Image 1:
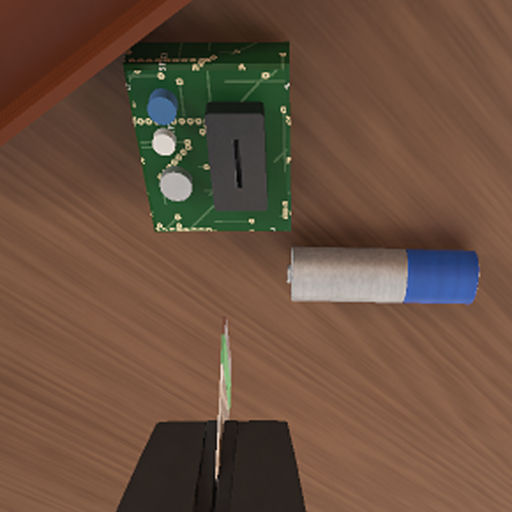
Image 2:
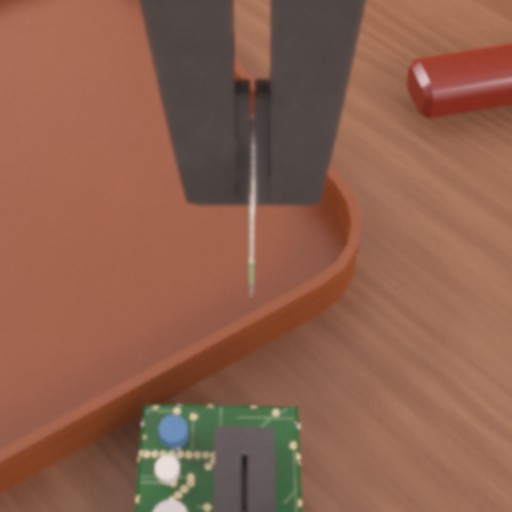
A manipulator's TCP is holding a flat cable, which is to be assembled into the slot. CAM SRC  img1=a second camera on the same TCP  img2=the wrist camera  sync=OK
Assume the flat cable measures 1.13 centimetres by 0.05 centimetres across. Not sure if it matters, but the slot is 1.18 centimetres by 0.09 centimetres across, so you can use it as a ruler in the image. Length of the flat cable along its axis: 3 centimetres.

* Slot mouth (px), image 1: (237,165)
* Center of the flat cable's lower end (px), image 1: (227,341)
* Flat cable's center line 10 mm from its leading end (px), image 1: (225,389)
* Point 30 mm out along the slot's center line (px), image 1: (231,250)
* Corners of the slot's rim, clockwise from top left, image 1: (233,140), (238,140), (241,189), (237,189)
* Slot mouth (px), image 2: (244,482)
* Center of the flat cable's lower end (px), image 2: (251,265)
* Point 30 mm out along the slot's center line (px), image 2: (243,417)
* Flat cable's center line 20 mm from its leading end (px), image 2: (252,191)
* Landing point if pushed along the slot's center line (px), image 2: (252,437)
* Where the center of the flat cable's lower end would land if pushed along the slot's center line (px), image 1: (242,125)
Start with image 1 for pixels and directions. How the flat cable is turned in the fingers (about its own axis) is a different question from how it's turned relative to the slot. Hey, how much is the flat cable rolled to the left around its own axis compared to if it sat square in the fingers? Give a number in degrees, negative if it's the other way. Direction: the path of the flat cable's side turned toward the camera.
0
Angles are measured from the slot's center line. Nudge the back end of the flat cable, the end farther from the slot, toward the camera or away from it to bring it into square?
Toward the camera
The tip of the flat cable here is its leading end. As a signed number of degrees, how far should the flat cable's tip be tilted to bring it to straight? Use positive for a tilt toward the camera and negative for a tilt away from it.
-2°
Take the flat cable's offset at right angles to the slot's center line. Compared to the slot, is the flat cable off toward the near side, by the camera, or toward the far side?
Toward the near side, 9.4 mm.
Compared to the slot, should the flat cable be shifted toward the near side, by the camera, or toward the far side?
Toward the far side, 9.4 mm.
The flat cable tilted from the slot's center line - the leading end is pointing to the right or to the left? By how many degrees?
1° left
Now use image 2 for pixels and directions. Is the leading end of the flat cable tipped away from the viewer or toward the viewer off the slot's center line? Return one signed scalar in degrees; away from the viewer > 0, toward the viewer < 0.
2
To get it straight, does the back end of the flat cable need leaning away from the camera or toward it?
Away from the camera
